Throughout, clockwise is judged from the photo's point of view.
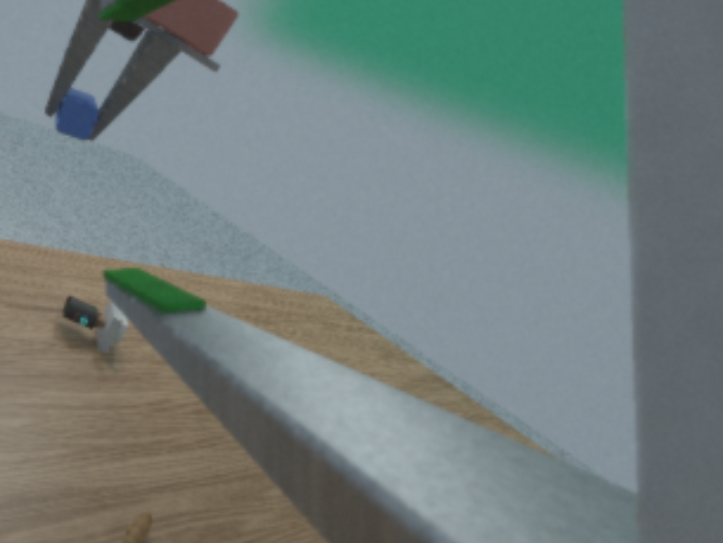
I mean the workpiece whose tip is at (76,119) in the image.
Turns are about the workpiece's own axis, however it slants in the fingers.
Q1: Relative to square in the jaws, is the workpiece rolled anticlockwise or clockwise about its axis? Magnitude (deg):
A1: 12° anticlockwise
